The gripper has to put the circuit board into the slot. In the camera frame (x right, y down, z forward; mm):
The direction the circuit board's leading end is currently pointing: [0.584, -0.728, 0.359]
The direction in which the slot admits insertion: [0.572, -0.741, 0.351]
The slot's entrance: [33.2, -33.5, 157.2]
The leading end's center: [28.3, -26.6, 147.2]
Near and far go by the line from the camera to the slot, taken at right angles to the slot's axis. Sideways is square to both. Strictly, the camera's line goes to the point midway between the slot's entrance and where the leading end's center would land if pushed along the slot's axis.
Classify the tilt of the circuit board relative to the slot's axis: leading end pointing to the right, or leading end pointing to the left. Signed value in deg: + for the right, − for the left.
1.0

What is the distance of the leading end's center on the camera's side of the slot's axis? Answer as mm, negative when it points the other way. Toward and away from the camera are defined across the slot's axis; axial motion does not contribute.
6

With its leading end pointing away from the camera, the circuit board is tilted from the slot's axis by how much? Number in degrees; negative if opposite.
0.5

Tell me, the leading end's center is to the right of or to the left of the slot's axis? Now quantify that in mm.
right, 1 mm
